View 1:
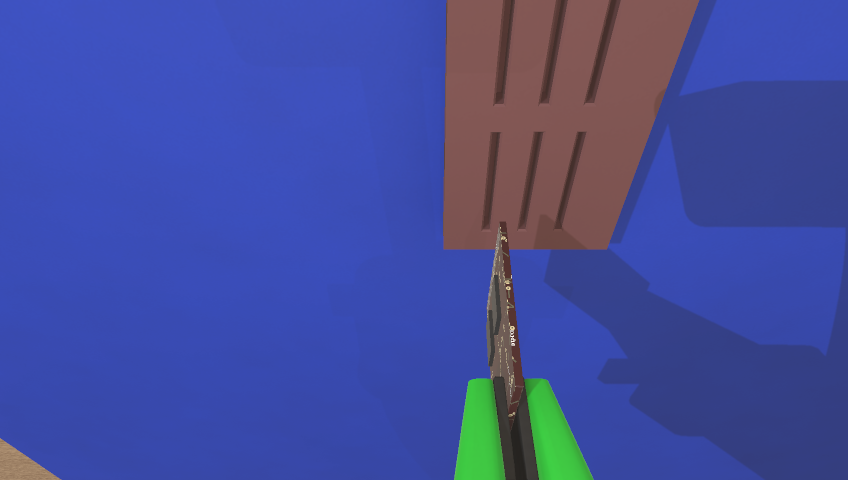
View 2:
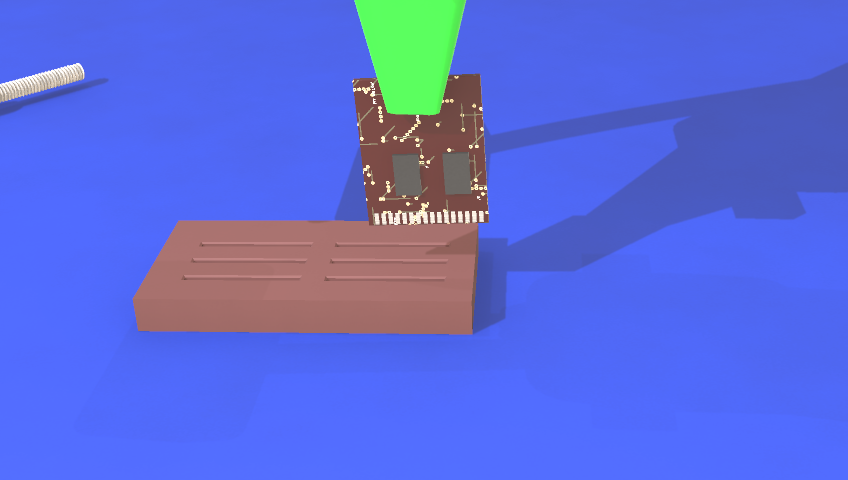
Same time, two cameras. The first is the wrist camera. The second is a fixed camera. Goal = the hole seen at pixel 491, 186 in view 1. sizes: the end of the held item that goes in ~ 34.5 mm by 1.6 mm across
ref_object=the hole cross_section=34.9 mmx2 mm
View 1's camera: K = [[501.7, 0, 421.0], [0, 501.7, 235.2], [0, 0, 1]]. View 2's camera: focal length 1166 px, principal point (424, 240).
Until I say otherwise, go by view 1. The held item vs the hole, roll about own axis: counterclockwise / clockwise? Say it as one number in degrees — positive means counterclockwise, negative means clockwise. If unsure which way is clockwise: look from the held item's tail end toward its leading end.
-1
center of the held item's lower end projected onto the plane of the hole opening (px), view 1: (490, 221)
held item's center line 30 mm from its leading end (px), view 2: (420, 127)
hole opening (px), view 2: (385, 278)
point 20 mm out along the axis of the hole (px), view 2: (381, 217)
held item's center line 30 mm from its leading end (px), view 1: (503, 365)
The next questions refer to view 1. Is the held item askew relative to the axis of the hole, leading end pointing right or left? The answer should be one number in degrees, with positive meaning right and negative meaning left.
+1
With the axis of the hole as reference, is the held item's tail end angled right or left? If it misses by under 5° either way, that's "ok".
ok
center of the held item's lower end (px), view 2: (428, 223)
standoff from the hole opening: 18 mm
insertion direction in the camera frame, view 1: [0.02, -0.73, 0.69]
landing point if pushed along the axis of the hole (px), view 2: (431, 277)
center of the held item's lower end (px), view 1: (495, 267)
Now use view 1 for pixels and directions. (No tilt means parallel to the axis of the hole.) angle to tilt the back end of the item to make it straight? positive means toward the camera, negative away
-3°
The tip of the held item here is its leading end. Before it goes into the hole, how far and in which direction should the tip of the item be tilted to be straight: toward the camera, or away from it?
3° toward the camera
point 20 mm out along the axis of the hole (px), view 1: (497, 239)
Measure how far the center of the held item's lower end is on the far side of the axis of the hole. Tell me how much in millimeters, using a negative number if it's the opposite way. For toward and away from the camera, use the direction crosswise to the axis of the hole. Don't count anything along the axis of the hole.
+13
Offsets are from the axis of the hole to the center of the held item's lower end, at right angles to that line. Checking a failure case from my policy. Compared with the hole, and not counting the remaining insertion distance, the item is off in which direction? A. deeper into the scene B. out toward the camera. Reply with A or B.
A
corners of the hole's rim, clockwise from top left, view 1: (492, 133), (500, 133), (489, 230), (483, 230)
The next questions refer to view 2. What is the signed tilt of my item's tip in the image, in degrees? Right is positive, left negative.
2°
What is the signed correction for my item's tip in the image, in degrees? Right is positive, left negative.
-2°
